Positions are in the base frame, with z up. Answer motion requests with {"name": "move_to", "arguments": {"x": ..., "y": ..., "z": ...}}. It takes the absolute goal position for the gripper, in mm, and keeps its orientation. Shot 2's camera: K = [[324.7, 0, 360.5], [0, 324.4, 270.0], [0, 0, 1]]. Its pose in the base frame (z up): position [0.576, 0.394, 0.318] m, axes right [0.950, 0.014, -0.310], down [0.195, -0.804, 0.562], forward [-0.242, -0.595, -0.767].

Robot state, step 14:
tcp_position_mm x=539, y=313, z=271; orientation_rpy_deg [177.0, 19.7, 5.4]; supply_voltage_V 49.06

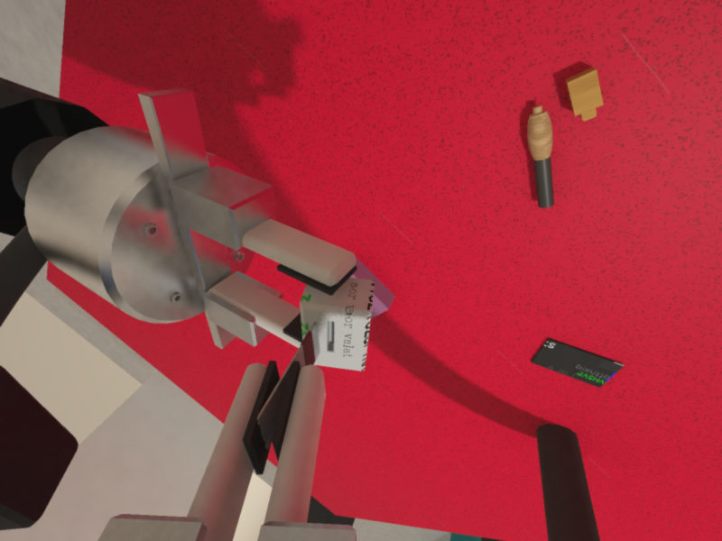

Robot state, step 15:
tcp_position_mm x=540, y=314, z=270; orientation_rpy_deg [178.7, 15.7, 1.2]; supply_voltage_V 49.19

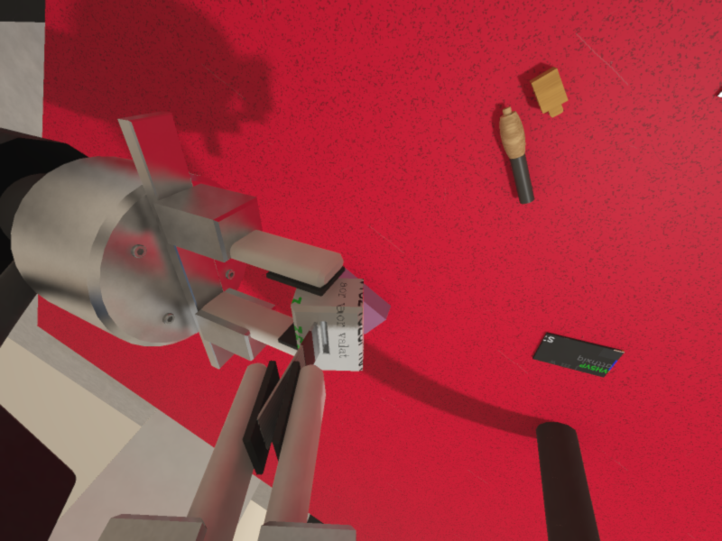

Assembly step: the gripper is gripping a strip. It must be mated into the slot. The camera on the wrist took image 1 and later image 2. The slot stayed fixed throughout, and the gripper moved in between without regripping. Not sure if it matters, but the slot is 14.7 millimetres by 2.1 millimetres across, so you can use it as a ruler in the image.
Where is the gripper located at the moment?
x=540, y=314, z=270
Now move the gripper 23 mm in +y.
{"name": "move_to", "arguments": {"x": 540, "y": 337, "z": 270}}
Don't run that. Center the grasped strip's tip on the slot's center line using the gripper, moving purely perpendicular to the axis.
{"name": "move_to", "arguments": {"x": 542, "y": 313, "z": 269}}
